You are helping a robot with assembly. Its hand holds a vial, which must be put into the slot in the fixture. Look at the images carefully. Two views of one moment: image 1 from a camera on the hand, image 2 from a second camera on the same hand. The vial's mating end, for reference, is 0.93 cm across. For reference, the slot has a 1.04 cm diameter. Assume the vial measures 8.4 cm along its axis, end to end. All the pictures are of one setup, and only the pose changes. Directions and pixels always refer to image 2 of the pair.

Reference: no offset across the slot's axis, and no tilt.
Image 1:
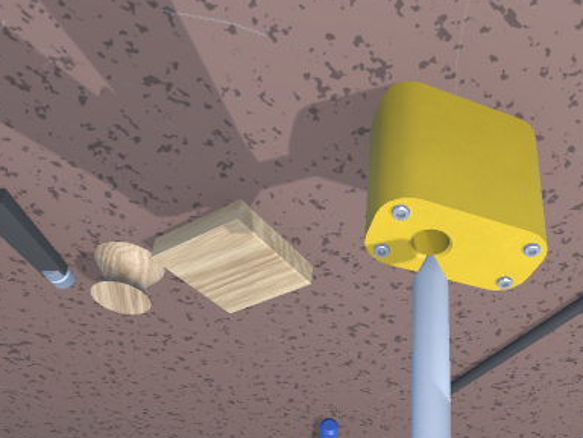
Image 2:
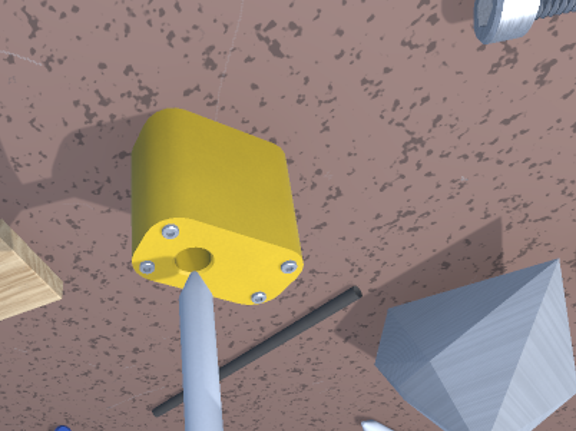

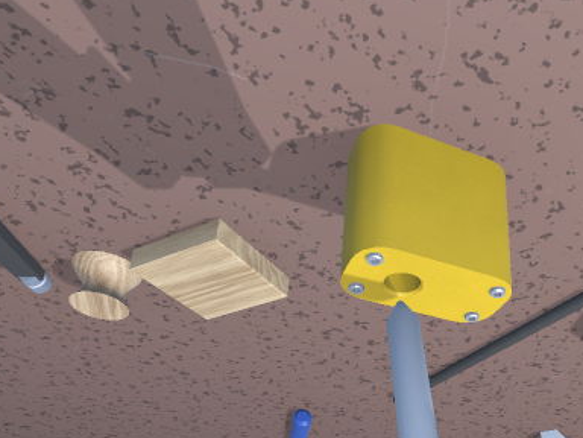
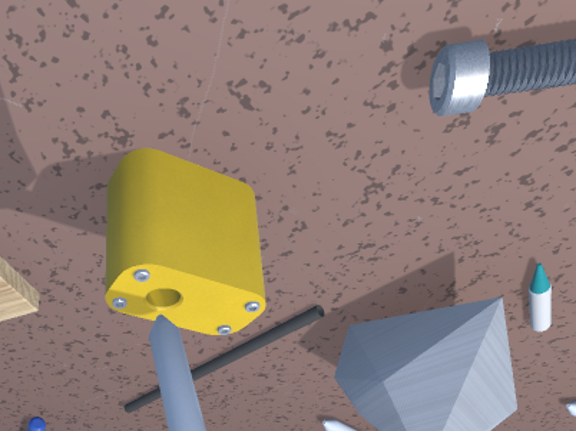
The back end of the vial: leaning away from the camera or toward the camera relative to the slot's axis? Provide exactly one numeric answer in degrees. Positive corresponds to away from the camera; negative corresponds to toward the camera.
-19
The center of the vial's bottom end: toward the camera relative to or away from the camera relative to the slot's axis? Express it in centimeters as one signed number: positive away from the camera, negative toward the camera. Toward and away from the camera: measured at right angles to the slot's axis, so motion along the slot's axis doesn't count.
0.49
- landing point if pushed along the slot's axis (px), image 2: (160, 308)
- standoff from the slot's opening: 0.31 cm

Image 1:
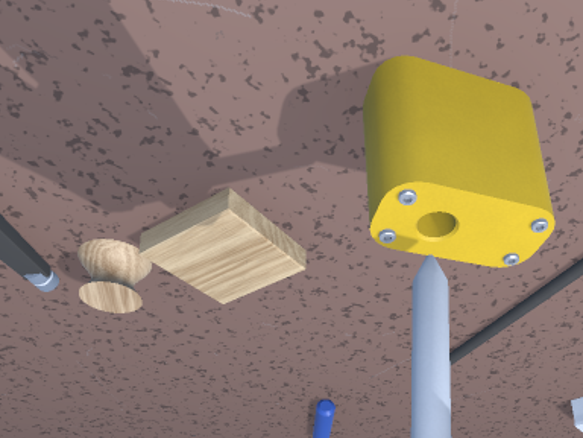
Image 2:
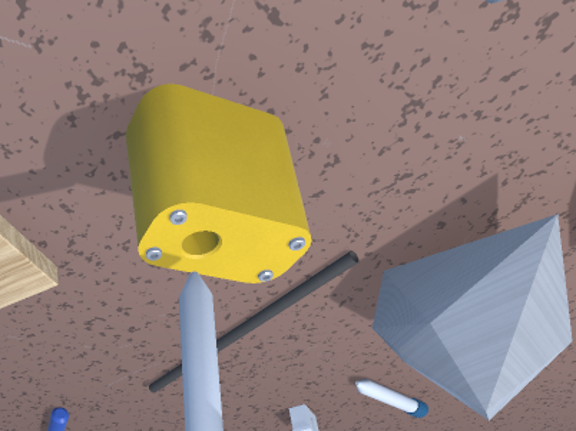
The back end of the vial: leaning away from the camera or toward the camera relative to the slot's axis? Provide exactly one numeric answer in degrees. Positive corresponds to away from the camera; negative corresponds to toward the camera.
-4
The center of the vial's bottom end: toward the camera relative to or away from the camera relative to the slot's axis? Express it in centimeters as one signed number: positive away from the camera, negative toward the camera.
0.36
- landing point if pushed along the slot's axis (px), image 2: (191, 255)
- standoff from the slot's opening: 0.63 cm

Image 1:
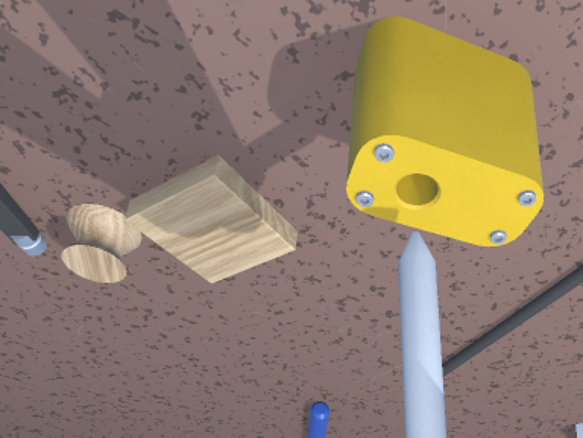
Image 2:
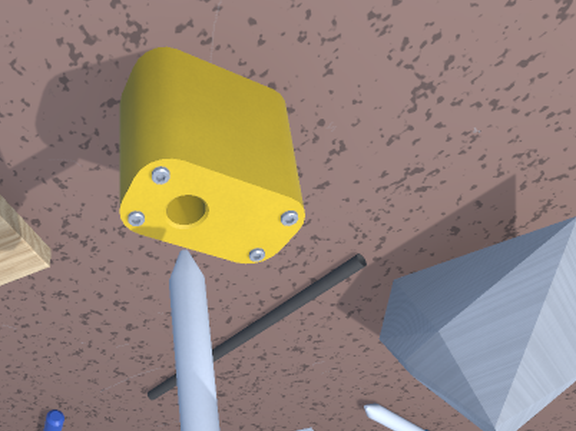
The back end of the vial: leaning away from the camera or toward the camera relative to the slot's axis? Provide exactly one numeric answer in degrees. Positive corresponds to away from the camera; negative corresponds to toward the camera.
9
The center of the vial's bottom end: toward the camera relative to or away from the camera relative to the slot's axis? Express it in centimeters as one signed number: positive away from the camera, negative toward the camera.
0.46
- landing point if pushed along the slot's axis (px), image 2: (182, 225)
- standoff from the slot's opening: 0.91 cm
